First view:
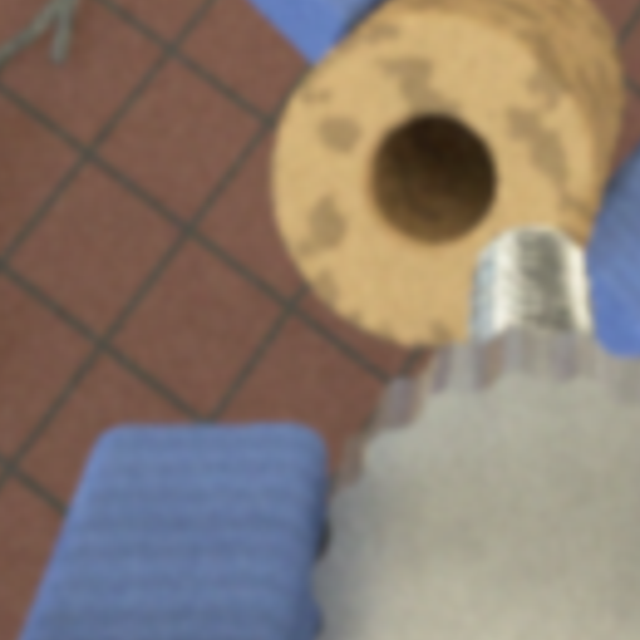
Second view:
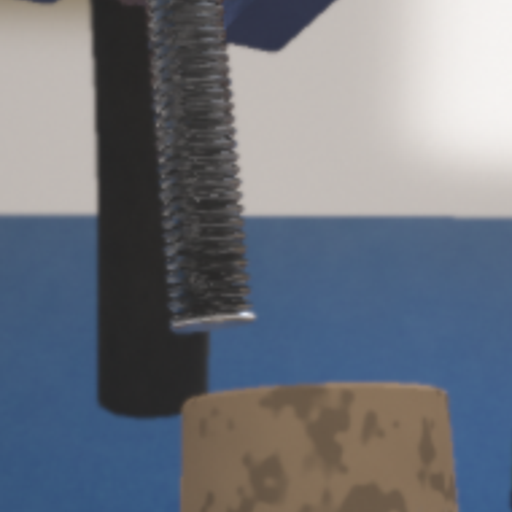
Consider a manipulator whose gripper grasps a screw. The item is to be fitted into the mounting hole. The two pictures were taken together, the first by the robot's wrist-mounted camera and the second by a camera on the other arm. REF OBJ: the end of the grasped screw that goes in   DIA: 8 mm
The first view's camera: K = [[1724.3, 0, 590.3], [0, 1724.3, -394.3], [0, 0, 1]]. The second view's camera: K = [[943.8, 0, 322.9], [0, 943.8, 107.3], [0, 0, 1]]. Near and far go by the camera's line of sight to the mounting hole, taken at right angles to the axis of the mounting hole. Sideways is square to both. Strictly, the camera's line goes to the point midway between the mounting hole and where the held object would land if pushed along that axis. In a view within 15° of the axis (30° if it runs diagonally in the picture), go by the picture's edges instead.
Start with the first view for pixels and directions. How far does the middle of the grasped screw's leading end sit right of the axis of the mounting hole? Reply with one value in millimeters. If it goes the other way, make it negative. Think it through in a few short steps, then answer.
Tip at [531, 281], mounting hole at [433, 181]
Gap along the axis ≈ 6.4 mm
Pushed straight in, it lands at [541, 252]
Its miss has a component of 129.0 px right
Scale that way ≈ 14.04 px/mm
Offset = 129.0 / 14.04 = 9.2 mm
Answer: 9.2
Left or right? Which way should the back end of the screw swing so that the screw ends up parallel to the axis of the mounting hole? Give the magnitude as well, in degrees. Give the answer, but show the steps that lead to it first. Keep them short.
Tip at [531, 281]
30 mm back along its center line: [530, 477]
If it were straight, that would be at [461, 477]
The difference has a component of 63.0 px right
At about 20.14 px/mm, that's 63.0 / 20.14 = 3.1 mm
Its back end leans asin(3.1 / 30) = 6° that way, so its tip points left
Answer: 6° left
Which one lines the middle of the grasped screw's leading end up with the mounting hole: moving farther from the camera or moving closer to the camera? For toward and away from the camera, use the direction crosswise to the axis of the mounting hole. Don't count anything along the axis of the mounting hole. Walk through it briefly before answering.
The first view: tip at [531, 281], mounting hole at [433, 181]
The second view: tip at [213, 326], mounting hole at [315, 397]
Let g be the gap along the axis, d the offset away from the first view's camera, and s the offset to the right in the first view
s ≈ 9.2 mm
In the first view it looks 1.7 mm out along the axis: 0.31 g + 0.95 d - 0.11 s = 1.7
In the second view it looks 6.6 mm out along the axis: 1.0 g - 0.09 d + 0.03 s = 6.6
Solving: g = 6.4 mm, d = 0.8 mm
Answer: closer
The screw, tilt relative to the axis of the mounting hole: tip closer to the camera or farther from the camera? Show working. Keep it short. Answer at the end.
Tip at [531, 281]
30 mm back along its center line: [530, 477]
If it were straight, that would be at [461, 477]
The difference has a component of 31.7 px closer to the camera
At about 20.03 px/mm, that's 31.7 / 20.03 = 1.6 mm
Its back end leans asin(1.6 / 30) = 3° that way, so its tip points farther from the camera
Answer: farther
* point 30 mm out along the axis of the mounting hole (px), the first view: [337, 329]
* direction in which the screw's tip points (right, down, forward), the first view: [-0.03, 0.06, 1.00]
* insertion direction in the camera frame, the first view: [0.08, 0.06, 0.99]
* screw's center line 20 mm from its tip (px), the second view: [194, 118]
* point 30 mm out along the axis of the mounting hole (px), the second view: [304, 93]
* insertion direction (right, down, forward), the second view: [0.04, 0.92, -0.38]
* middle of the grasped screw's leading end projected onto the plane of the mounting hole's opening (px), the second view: [213, 400]
